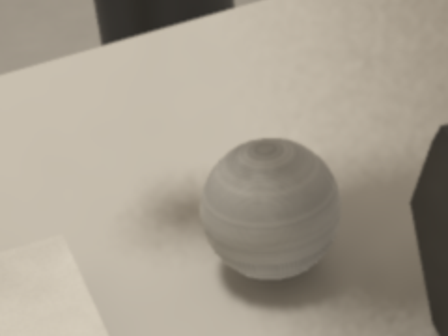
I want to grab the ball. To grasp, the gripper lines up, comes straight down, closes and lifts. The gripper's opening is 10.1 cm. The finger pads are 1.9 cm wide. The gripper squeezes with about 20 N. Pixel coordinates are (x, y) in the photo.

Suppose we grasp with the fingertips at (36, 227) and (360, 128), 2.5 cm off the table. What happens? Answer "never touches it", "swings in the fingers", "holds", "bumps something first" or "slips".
slips
